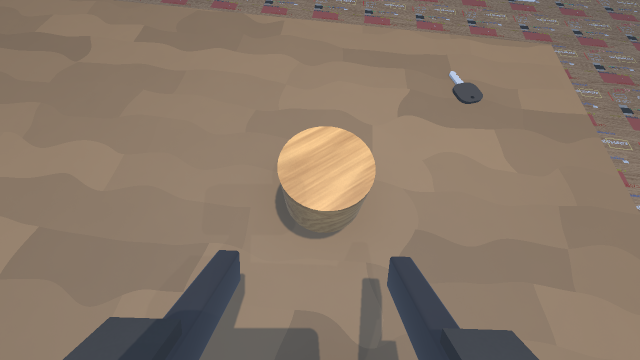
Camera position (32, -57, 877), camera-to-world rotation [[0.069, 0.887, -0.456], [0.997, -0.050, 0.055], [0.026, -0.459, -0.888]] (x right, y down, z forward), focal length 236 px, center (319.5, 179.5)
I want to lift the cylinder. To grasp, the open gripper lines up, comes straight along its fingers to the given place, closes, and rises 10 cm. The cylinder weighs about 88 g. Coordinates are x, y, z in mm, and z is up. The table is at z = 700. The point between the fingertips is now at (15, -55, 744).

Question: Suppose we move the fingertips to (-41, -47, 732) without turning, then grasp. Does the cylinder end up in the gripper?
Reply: Yes.

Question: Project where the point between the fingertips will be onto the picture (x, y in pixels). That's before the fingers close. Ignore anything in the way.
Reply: (320, 182)

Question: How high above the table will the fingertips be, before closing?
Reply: 32 mm

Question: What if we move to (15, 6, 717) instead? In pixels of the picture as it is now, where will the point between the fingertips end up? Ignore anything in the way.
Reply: (408, 266)

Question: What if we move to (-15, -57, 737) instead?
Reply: (307, 217)

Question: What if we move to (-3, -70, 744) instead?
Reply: (286, 234)

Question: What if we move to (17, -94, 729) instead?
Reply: (246, 278)

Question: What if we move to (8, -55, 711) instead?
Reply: (313, 261)

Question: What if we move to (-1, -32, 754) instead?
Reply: (355, 229)

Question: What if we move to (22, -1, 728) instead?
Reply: (406, 277)
